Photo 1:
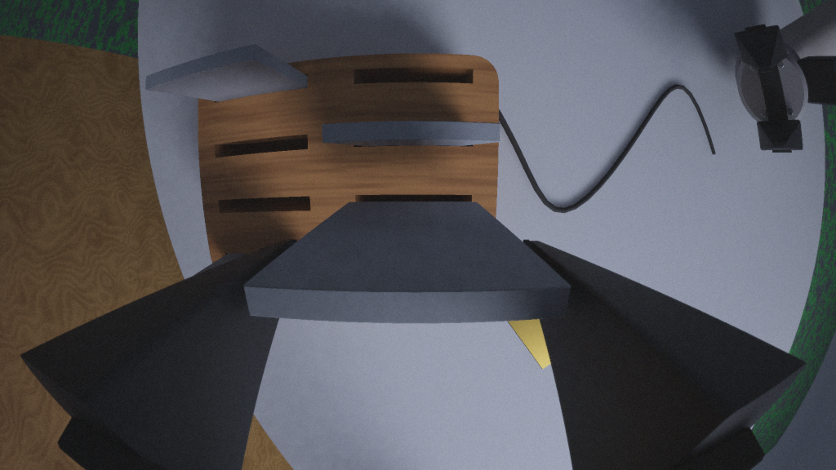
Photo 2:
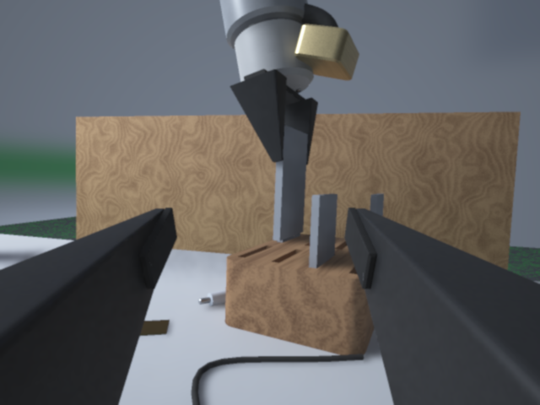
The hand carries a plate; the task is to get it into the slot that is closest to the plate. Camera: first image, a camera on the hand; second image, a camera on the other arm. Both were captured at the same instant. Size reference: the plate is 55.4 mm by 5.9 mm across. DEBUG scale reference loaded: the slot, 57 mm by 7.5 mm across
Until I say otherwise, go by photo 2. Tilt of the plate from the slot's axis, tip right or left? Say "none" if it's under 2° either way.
none

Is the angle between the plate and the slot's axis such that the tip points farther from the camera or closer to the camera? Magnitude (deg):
0°
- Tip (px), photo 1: (412, 208)
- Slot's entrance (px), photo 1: (413, 202)
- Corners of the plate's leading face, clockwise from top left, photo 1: (349, 201), (476, 201), (475, 215), (349, 215)
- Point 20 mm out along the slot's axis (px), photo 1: (412, 209)
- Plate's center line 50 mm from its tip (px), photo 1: (410, 238)
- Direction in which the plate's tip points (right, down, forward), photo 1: [0.00, -0.25, 0.97]
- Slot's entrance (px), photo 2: (288, 255)
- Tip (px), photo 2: (289, 235)
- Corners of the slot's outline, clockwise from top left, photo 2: (270, 261), (295, 249), (303, 250), (279, 262)
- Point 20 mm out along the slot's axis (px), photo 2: (289, 232)
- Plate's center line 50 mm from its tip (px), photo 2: (291, 178)
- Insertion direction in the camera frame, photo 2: [-0.03, 1.00, 0.07]
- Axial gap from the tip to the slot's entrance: 17.1 mm
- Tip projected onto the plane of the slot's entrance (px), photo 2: (288, 255)
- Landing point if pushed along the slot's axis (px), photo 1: (413, 201)
